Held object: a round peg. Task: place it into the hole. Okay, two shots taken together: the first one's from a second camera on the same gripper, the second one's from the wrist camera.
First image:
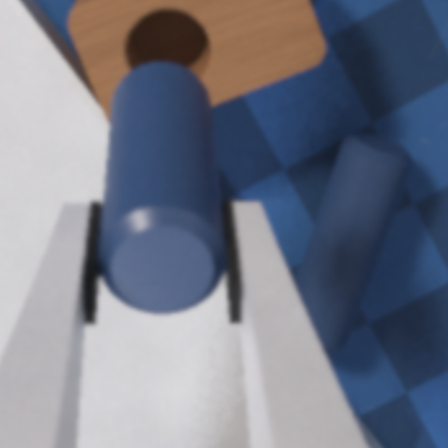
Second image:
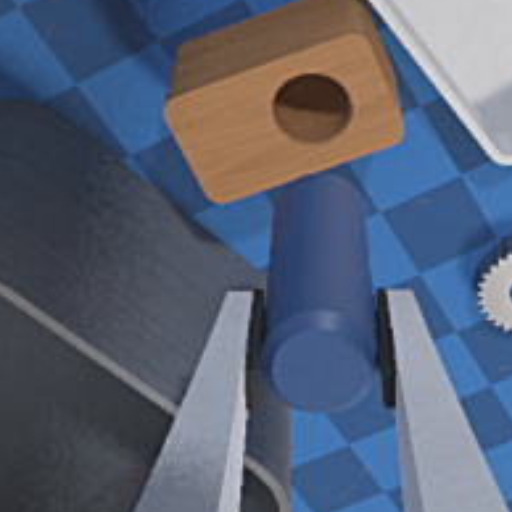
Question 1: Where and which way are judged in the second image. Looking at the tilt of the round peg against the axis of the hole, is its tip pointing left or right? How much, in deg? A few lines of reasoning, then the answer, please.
Tip at (319, 210)
50 mm back along its center line: (320, 346)
If it were straight, that would be at (326, 386)
The difference has a component of 4.7 px left
At about 6.24 px/mm, that's 4.7 / 6.24 = 0.8 mm
Its rear end leans asin(0.8 / 50) = 1° that way, so its tip points right
Final answer: right, 1 degree
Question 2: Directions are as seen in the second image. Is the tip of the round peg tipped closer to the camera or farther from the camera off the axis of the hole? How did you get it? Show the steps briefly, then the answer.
If it were straight, the round peg would be seen about 35° from end-on
It's seen about 26° from end-on
Its rear end leans 35 - 26 = 9° closer to the camera, so its tip points farther from the camera
Final answer: farther
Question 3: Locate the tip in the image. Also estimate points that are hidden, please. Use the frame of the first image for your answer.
(161, 103)
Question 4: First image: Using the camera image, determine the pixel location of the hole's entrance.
(168, 51)
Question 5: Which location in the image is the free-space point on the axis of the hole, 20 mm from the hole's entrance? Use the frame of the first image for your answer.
(167, 73)
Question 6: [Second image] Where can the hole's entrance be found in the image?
(311, 109)
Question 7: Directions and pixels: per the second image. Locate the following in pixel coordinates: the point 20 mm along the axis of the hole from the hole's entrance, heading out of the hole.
(312, 152)
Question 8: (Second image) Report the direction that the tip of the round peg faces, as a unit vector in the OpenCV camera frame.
[-0.01, -0.32, 0.95]
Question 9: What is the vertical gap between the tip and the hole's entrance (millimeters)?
42.6 mm
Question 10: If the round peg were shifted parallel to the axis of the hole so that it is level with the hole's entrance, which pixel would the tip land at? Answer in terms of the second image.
(315, 109)
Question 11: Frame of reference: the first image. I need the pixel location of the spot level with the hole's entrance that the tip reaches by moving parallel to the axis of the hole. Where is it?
(164, 50)
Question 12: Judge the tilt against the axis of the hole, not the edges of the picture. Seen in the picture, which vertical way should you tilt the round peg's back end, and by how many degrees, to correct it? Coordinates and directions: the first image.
Up, 9°
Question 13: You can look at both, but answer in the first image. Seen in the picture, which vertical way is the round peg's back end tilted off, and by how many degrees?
Down, 9°
